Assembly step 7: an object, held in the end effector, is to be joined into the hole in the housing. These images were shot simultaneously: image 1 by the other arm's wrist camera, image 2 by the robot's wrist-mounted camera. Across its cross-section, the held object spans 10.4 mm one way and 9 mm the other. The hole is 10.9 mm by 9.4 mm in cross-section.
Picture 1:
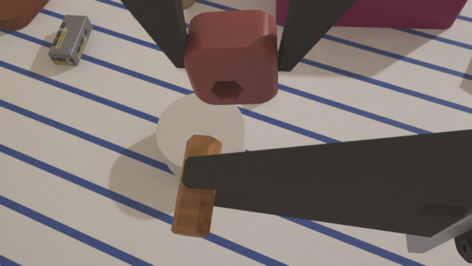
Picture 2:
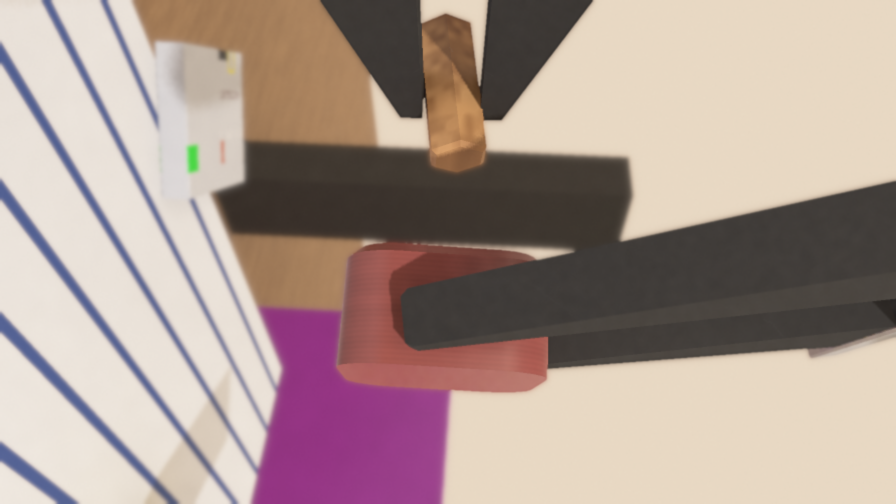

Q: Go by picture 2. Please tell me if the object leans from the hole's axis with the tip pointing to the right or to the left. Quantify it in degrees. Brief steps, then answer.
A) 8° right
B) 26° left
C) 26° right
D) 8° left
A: Tip at [458, 160]
20 mm back along its center line: [447, 59]
If it were straight, that would be at [464, 52]
The difference has a component of 16.7 px to the left
At about 5.79 px/mm, that's 16.7 / 5.79 = 2.9 mm
Its rear end leans asin(2.9 / 20) = 8° that way, so its tip points to the right
Final answer: A
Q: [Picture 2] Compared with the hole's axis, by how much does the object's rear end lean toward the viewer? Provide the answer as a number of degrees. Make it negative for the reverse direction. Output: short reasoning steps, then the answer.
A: Tip at [458, 160]
20 mm back along its center line: [447, 59]
If it were straight, that would be at [464, 52]
The difference has a component of 6.2 px away from the viewer
At about 3.15 px/mm, that's 6.2 / 3.15 = 2.0 mm
Its rear end leans asin(2.0 / 20) = 6° that way, so its tip points toward the viewer
Final answer: -6
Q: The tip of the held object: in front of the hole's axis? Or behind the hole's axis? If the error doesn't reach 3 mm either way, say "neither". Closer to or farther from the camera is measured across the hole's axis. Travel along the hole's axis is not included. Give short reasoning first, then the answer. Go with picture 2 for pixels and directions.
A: Picture 2: tip at [458, 160], hole at [417, 272]
Picture 1: tip at [205, 139], hole at [227, 90]
Let g be the gap along the axis, d the offset away from picture 2's camera, and s the offset to the right in picture 2
s ≈ 5.3 mm
In picture 2 it looks 18.8 mm out along the axis: 0.97 g - 0.25 d + 0.01 s = 18.8
In picture 1 it looks -5.5 mm across the axis (right is positive): -0.99 d - 0.16 s = -5.5
Solving: g = 20.5 mm, d = 4.7 mm
Final answer: Behind
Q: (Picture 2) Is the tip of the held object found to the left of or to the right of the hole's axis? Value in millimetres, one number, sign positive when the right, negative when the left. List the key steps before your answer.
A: Tip at [458, 160], hole at [417, 272]
Gap along the axis ≈ 20.6 mm
Pushed straight in, it lands at [451, 281]
Its miss has a component of 34.7 px to the right
Scale that way ≈ 6.55 px/mm
Offset = 34.7 / 6.55 = 5.3 mm
Final answer: 5.3
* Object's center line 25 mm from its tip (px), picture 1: [190, 229]
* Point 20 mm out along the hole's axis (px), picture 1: [223, 146]
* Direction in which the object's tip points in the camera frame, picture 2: [0.10, 0.93, -0.37]
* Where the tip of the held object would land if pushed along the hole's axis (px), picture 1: [210, 81]
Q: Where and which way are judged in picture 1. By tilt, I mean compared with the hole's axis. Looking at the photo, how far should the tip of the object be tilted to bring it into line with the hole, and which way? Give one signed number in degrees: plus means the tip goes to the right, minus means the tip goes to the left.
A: -4°
